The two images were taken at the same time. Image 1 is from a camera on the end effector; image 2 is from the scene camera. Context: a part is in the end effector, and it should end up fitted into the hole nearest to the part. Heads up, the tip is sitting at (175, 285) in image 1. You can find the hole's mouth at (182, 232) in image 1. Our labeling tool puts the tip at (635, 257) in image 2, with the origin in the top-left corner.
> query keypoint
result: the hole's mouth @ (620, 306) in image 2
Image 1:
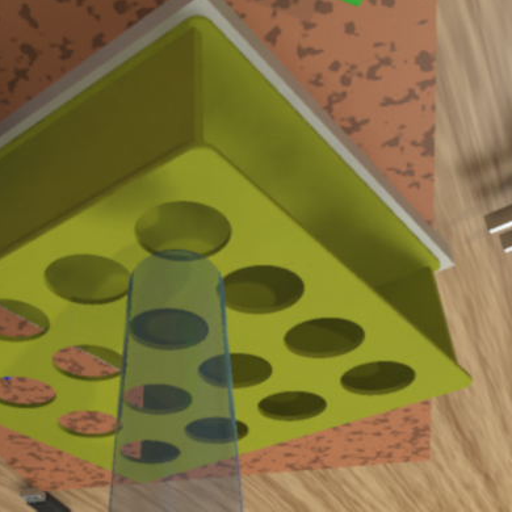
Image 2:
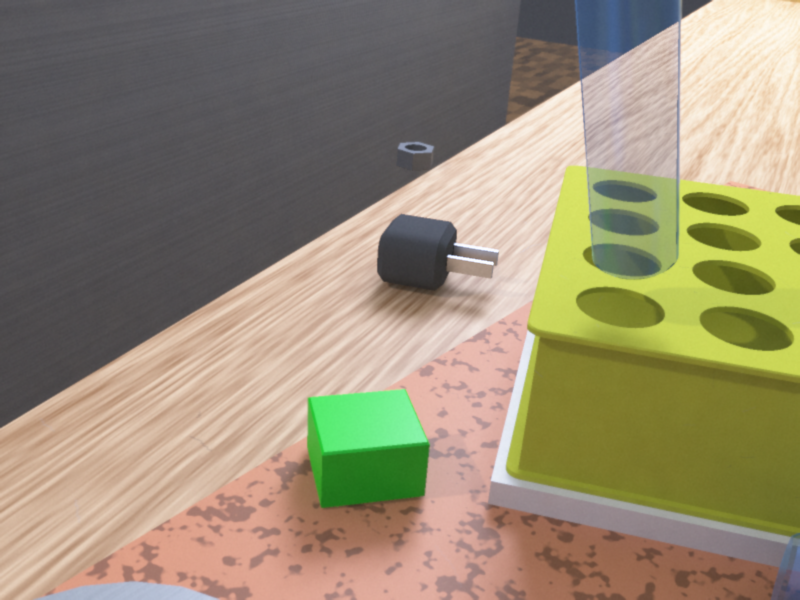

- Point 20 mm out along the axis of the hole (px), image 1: (182, 306)
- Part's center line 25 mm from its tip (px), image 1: (175, 368)
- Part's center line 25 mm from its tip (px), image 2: (632, 168)
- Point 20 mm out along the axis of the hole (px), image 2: (635, 234)
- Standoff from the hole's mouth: 15 mm
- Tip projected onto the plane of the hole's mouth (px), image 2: (624, 308)
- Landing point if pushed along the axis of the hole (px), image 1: (176, 232)

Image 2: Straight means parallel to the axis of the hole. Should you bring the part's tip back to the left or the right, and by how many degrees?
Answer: The left, 11°

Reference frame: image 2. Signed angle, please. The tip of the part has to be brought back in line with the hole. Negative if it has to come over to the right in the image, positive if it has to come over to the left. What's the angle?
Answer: 11°

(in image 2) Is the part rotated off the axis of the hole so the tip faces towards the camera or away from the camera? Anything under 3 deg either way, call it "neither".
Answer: Away

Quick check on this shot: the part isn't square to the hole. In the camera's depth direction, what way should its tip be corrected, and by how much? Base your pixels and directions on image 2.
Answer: Toward the camera, 14°
